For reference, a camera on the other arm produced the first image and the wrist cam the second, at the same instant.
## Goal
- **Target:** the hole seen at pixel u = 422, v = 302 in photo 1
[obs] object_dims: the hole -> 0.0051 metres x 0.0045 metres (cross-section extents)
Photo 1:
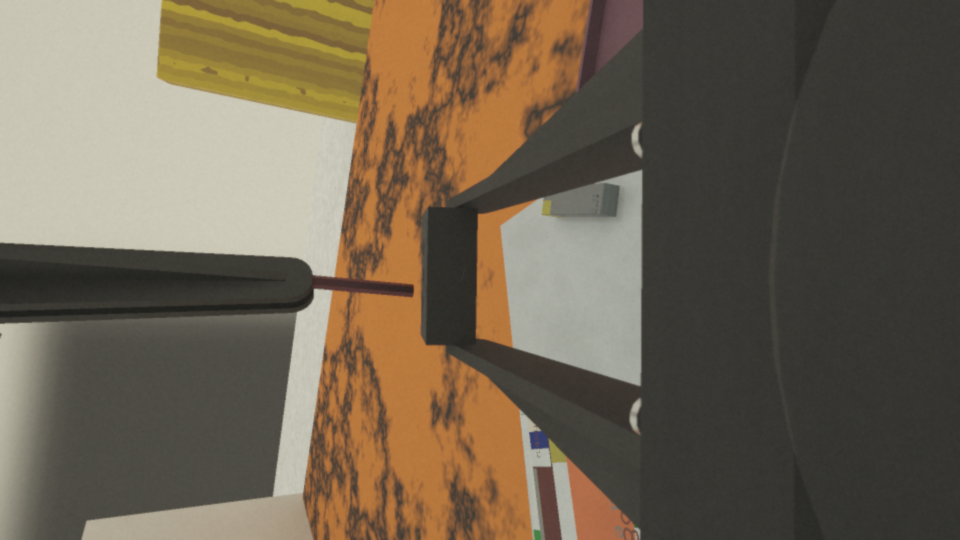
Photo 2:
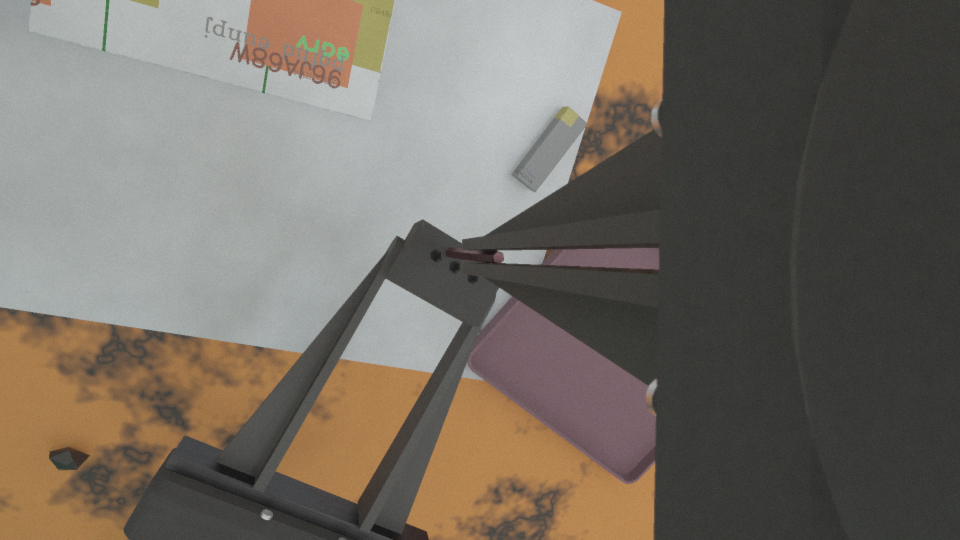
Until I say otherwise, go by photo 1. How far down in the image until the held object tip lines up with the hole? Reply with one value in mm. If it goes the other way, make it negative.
4.0
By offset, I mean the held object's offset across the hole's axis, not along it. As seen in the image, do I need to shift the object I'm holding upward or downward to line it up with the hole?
downward
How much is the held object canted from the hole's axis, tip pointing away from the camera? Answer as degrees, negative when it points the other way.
4
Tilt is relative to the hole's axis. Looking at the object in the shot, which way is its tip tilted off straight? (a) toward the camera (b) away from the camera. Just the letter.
b
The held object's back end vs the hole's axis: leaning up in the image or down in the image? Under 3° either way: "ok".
Up
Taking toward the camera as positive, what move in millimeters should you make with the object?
3.1 mm
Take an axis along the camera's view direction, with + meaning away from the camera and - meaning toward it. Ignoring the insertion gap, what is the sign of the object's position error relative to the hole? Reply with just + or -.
+
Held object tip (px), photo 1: (413, 290)
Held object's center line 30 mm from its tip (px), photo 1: (325, 282)
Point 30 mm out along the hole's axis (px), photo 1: (333, 302)
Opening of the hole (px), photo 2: (436, 255)
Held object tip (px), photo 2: (449, 252)
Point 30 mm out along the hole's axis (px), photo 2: (458, 250)
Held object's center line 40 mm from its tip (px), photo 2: (488, 256)
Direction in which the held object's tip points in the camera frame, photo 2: [-0.38, -0.06, 0.92]
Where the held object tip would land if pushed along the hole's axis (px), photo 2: (447, 253)
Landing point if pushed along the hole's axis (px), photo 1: (422, 291)
